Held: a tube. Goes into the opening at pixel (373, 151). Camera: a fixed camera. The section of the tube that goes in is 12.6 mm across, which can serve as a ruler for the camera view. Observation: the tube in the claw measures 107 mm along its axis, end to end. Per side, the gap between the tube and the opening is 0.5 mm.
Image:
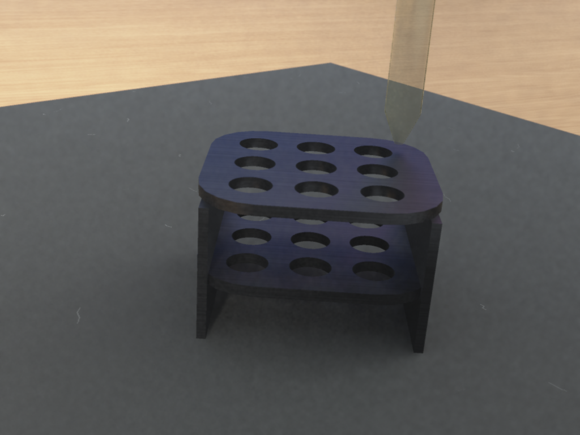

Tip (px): (398, 143)
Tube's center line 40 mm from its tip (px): (412, 28)
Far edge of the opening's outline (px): (374, 145)
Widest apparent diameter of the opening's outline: 39 px
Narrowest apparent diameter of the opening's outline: 12 px
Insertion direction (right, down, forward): [-0.06, 0.92, 0.39]
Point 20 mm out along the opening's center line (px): (379, 95)
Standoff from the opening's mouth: 2.4 mm
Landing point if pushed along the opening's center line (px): (398, 149)

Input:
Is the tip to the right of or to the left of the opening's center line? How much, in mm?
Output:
Right, 8.6 mm

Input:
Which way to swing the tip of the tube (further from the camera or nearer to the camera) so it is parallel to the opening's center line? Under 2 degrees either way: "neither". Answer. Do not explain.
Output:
neither

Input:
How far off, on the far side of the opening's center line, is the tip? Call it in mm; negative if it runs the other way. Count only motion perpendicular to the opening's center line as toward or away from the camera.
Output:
5.0

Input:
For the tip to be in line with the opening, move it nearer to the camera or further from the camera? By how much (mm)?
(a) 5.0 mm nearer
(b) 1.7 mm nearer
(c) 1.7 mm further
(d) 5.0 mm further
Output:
a
